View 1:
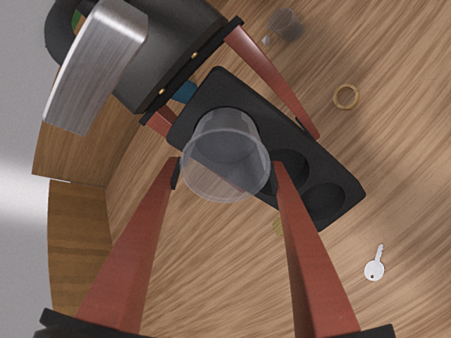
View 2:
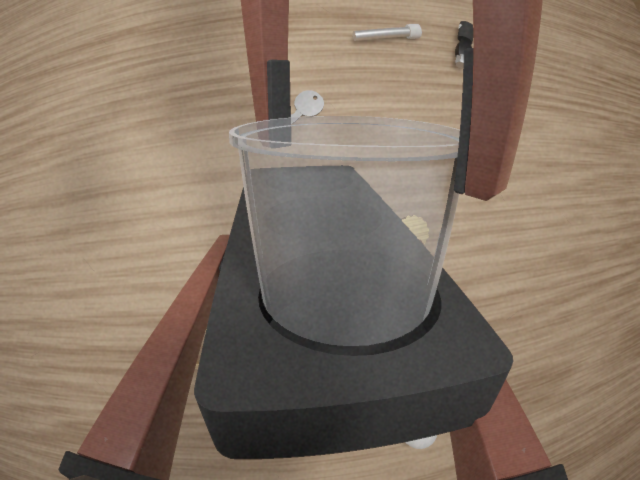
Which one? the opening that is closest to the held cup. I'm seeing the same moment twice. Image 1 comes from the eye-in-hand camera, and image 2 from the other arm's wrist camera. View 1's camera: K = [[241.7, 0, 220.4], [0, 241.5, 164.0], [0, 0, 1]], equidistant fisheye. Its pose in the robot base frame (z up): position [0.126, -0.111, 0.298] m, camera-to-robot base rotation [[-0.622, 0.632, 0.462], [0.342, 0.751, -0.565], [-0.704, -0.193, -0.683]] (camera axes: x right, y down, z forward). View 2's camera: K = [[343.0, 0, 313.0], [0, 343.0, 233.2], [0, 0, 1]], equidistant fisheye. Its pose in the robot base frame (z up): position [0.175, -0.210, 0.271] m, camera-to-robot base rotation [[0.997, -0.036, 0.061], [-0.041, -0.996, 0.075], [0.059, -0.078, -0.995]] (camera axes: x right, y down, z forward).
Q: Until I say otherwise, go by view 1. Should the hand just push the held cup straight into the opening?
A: Yes. It's lined up and straight, so guide it straight in.

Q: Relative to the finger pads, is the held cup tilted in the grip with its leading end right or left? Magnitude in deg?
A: 0°

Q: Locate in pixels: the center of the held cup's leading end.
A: [226, 136]

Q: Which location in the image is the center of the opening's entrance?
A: [226, 136]

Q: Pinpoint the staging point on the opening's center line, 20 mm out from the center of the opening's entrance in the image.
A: [225, 151]

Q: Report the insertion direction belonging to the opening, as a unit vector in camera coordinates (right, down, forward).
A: [0.04, -0.57, 0.82]

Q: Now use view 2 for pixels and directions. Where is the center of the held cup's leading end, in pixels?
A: [347, 287]

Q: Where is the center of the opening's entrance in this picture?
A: [350, 291]

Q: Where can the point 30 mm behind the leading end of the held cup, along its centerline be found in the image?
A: [352, 168]

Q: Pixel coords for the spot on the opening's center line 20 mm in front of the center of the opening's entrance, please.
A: [354, 217]

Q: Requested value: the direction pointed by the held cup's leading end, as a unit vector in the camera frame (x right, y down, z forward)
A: [0.01, 0.91, 0.41]

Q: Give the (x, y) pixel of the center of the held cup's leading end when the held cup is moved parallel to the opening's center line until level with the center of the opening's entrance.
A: [347, 292]

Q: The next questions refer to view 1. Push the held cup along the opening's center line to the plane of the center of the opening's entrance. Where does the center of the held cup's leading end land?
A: [226, 135]
